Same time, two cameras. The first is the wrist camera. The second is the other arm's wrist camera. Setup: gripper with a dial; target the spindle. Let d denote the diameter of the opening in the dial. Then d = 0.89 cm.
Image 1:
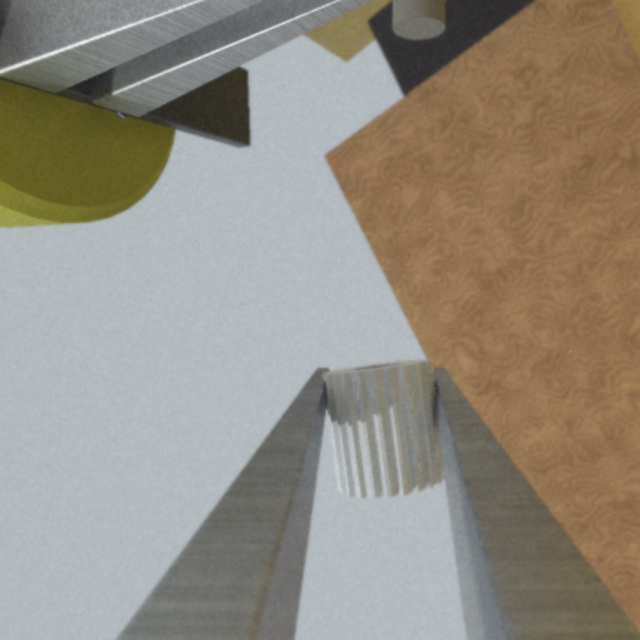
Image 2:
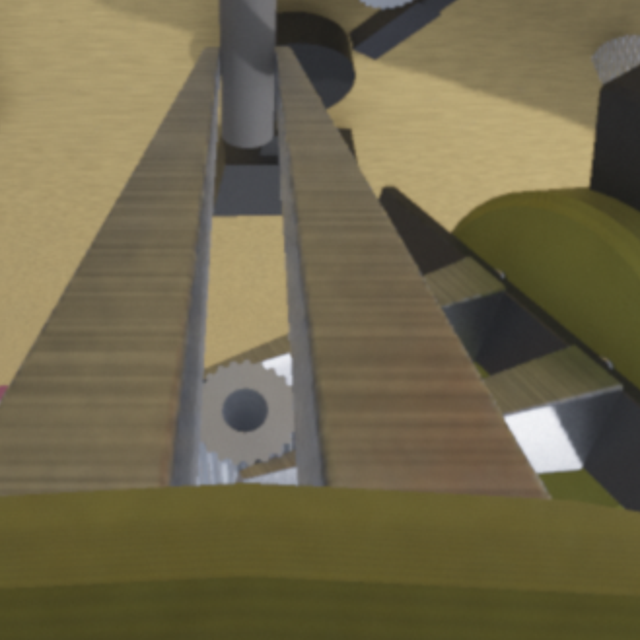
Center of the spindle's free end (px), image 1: x=418, y=28
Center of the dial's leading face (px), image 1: x=377, y=366
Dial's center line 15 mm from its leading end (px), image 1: x=387, y=442
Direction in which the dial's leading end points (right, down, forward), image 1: [-0.13, -0.99, -0.09]
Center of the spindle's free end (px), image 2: x=247, y=133
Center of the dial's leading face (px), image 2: x=245, y=409
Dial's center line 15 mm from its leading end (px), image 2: x=247, y=449
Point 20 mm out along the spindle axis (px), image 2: x=247, y=229
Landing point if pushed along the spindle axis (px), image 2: x=244, y=161
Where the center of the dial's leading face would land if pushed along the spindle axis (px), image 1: x=376, y=39

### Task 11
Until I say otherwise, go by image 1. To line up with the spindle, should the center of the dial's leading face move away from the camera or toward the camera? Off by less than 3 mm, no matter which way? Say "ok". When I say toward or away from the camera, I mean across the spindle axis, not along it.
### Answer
Toward

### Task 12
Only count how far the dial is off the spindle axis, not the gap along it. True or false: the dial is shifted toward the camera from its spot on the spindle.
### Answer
False

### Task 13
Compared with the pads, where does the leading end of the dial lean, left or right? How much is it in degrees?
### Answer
Left, 7 degrees

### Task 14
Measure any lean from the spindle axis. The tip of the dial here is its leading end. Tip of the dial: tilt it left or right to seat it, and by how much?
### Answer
Right by 7°

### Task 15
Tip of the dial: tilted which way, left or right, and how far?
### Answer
7° to the left

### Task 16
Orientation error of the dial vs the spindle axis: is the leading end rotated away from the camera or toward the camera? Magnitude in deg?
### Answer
Away, 5 degrees

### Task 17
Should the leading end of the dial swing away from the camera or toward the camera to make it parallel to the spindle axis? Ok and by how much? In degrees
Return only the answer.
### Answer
Toward, 5 degrees

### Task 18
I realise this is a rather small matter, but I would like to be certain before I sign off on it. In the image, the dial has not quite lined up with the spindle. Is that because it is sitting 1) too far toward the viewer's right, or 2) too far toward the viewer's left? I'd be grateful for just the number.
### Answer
2

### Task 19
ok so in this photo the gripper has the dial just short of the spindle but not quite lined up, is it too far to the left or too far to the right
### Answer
too far to the left

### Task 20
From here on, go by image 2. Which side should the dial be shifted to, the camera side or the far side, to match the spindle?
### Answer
The far side, 8.2 mm.

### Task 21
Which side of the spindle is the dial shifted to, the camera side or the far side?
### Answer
The camera side, 8.2 mm.
